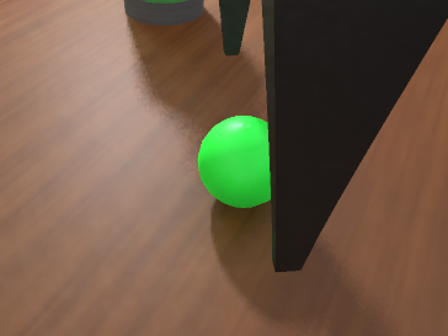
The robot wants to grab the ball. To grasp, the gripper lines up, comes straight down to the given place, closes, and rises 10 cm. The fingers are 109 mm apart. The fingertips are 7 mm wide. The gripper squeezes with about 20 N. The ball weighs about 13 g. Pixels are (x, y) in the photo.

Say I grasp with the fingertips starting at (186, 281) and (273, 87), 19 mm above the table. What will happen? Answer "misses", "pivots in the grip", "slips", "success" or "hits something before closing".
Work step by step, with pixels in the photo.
Way in: clear.
The fingers overlap it by 15 mm from their tips.
Width at the pads: 33 mm
Once gripped, the pads press on it about 10° from head-on.
Weight: about 13 g
Center of mass: (243, 161), 1 mm horizontally from the middle of where it's gripped
The pads can hold that.
Answer: success
